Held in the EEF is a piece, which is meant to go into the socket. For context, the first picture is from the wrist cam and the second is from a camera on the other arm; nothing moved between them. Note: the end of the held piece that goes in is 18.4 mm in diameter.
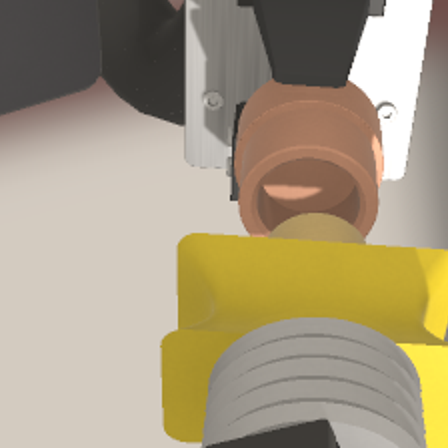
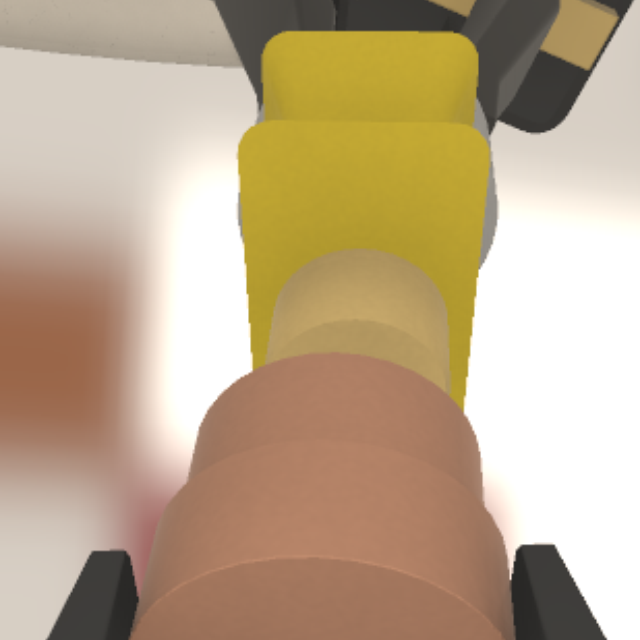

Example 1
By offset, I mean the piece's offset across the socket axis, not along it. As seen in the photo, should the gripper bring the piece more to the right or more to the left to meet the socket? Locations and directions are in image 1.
It should bring it more to the left.
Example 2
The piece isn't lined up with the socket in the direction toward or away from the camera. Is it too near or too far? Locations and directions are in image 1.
Too far
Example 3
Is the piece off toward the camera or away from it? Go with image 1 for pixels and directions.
away
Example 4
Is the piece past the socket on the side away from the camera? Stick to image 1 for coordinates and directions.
Yes
